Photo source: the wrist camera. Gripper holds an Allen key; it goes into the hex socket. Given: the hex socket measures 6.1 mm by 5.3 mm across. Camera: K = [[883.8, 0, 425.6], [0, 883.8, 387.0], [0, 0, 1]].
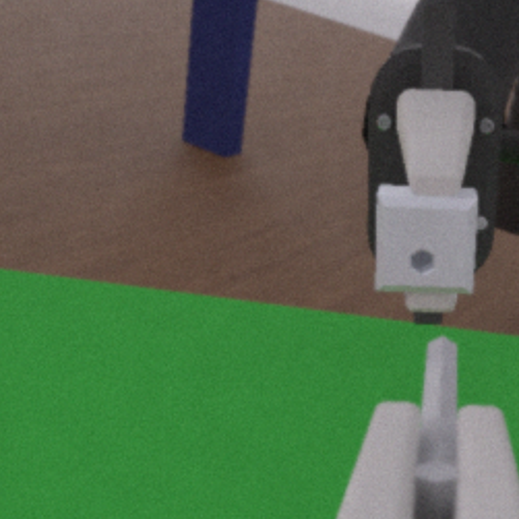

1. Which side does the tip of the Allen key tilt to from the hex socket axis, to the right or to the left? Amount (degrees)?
1 deg right
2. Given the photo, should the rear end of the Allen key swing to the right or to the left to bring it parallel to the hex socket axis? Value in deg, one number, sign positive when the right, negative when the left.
+1
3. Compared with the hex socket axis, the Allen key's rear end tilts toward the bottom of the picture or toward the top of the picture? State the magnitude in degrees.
1 deg up
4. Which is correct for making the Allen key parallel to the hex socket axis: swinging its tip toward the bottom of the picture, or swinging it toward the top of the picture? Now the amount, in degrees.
1 deg up
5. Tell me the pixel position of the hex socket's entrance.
(422, 262)
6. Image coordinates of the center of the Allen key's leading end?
(441, 351)
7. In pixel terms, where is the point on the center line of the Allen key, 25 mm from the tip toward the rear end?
(439, 403)
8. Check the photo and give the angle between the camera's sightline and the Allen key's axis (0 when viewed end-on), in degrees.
19
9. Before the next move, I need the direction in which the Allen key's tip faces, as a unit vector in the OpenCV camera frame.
[0.03, -0.36, 0.93]
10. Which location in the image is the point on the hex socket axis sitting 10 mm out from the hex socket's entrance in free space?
(421, 272)
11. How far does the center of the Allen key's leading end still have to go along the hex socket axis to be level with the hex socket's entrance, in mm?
Hard to tell when looking along the axis: about 54 to 77 mm. A side view would help.
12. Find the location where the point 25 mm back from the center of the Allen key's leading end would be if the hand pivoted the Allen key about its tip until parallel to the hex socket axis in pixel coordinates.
(443, 406)
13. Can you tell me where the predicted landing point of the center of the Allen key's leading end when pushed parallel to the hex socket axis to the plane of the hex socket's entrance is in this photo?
(439, 262)
